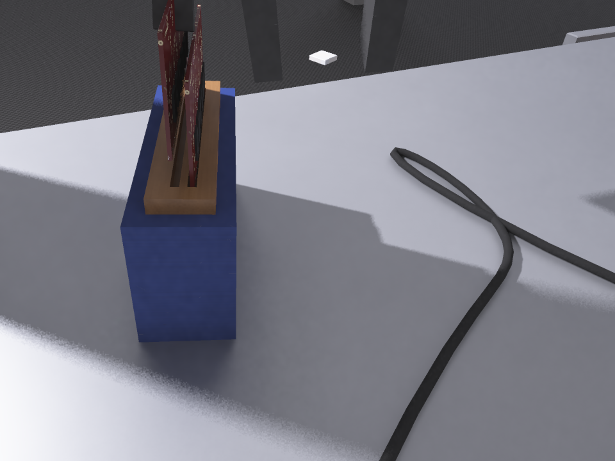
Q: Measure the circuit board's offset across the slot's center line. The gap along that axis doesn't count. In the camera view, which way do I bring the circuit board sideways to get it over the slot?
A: To the right

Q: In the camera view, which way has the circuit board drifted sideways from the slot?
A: To the left

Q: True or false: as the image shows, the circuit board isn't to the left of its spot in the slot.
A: False
